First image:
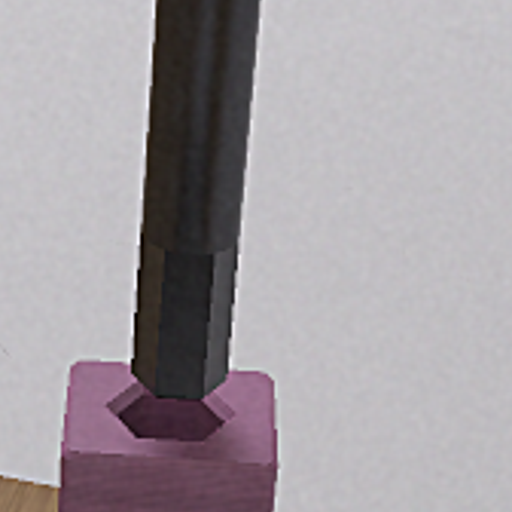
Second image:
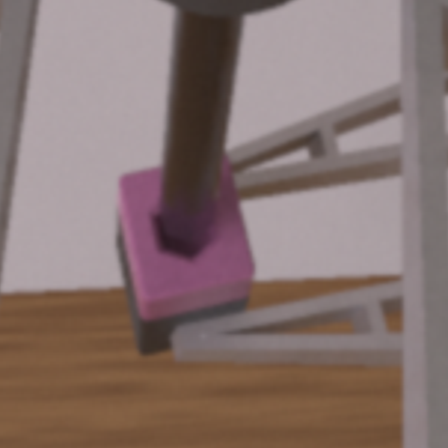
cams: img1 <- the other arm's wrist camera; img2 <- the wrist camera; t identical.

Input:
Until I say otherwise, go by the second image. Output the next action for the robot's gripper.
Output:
It's lined up and straight, so push it straight in.
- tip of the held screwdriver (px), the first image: [178, 381]
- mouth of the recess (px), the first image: [171, 410]
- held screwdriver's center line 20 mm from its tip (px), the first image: [202, 72]
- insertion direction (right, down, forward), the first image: [-0.05, 0.88, 0.48]
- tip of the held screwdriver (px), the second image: [186, 215]
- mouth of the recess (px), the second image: [186, 224]
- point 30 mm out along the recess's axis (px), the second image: [198, 128]
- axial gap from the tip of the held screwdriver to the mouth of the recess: 2.0 mm
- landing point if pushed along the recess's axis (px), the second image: [185, 221]
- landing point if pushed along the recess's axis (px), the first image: [176, 410]
